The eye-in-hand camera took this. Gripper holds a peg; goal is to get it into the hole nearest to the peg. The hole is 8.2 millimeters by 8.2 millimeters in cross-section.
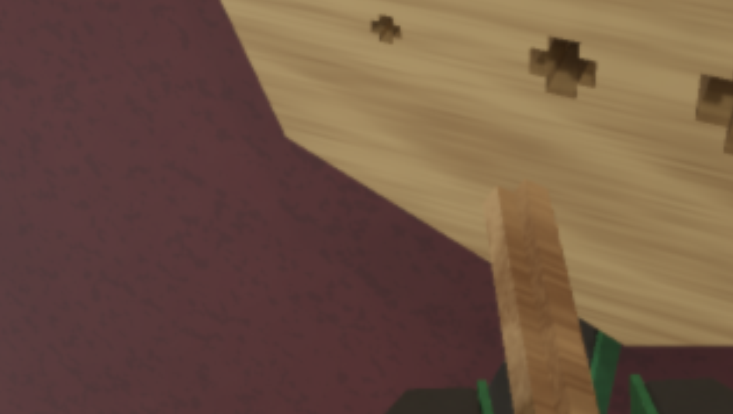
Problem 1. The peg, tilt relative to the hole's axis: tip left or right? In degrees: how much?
24° left

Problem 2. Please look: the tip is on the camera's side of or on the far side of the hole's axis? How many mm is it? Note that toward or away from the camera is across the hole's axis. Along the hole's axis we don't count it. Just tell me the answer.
3.0 mm to the far side

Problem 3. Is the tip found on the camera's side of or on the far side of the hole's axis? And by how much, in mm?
3.0 mm to the far side

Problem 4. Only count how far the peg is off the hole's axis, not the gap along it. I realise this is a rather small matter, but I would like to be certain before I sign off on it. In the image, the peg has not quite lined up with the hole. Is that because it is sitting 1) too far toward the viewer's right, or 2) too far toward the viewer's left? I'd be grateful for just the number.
1

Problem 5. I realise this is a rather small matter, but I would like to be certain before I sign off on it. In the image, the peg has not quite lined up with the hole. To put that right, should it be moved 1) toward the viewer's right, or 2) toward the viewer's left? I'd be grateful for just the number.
2

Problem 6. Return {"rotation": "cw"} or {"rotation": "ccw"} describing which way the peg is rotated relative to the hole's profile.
{"rotation": "cw"}

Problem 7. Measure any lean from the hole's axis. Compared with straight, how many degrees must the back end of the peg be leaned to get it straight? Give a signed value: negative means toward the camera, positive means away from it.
+9°

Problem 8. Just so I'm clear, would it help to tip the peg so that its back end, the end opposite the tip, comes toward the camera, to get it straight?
No

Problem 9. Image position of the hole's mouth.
[562, 67]

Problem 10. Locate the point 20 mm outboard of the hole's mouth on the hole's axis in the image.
[508, 166]

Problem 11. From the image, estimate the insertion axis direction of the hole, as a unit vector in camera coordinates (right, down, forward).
[0.41, -0.46, 0.78]

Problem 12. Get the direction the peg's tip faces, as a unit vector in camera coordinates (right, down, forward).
[-0.02, -0.50, 0.87]

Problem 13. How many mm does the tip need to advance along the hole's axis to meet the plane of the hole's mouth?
21.5 mm

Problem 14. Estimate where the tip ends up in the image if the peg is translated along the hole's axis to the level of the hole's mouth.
[574, 97]
